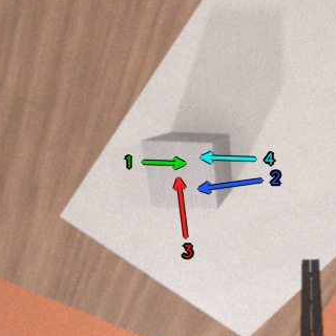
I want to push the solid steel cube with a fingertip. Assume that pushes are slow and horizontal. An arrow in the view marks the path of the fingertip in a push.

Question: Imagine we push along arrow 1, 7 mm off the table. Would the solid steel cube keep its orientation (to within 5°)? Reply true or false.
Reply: true
